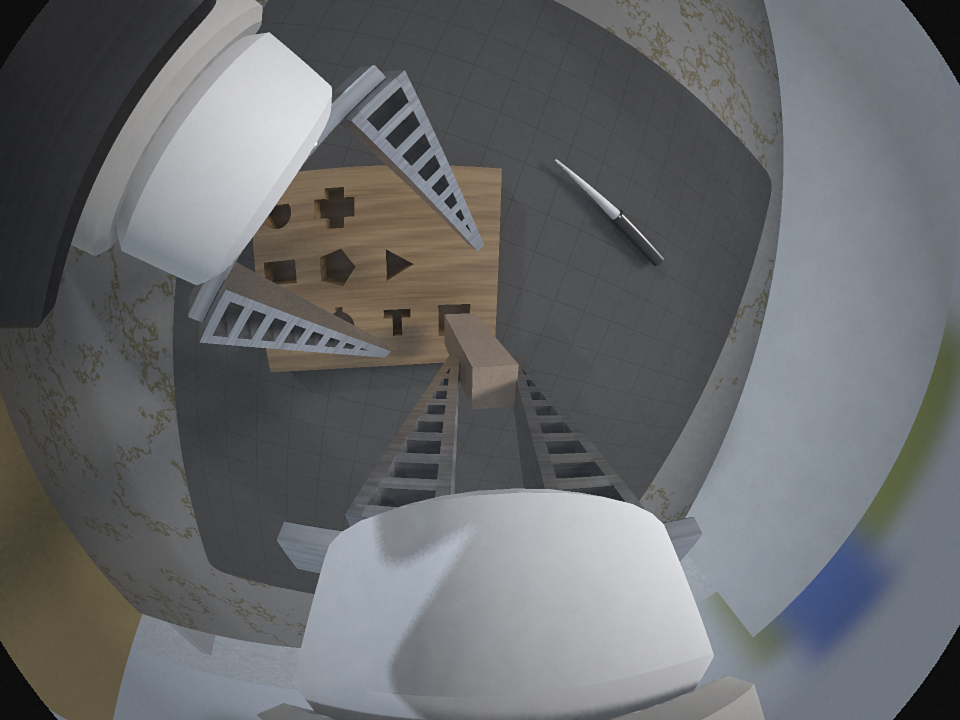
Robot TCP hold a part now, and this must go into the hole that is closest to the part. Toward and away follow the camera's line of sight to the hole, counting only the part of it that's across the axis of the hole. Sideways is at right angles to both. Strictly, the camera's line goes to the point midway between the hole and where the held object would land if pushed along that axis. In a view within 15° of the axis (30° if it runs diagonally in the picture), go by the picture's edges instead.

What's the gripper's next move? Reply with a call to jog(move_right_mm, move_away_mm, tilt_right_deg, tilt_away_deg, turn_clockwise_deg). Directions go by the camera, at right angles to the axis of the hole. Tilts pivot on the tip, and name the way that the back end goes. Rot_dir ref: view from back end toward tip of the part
jog(0.0, -0.2, 0, 0, 0)
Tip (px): [459, 328]
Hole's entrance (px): [454, 320]
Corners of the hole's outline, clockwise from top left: [438, 304], [470, 303], [469, 334], [438, 336]
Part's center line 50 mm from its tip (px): [483, 367]
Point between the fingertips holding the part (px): [484, 364]
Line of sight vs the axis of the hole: 18°
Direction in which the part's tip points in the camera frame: [-0.22, -0.36, 0.91]
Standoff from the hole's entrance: 15 mm
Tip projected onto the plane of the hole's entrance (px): [454, 320]
